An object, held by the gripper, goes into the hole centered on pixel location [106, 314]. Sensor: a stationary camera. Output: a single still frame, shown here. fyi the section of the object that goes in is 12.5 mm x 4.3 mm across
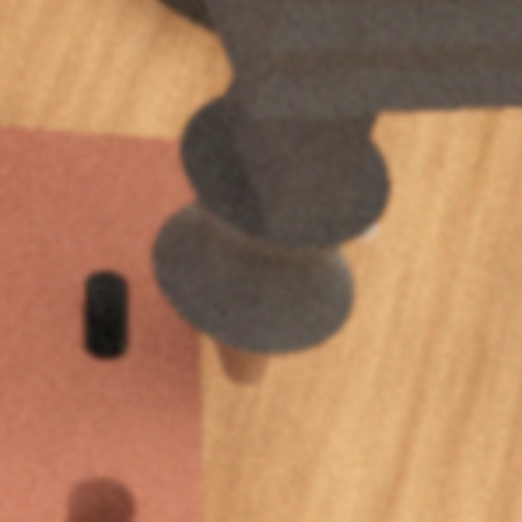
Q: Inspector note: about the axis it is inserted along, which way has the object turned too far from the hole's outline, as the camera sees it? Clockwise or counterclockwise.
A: counterclockwise
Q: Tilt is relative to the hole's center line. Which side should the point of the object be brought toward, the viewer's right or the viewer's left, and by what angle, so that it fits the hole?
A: The viewer's right, 4°
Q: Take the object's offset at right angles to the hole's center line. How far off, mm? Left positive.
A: -13 mm
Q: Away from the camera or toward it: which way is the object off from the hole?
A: toward
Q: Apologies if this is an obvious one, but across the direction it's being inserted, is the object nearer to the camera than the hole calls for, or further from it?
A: nearer
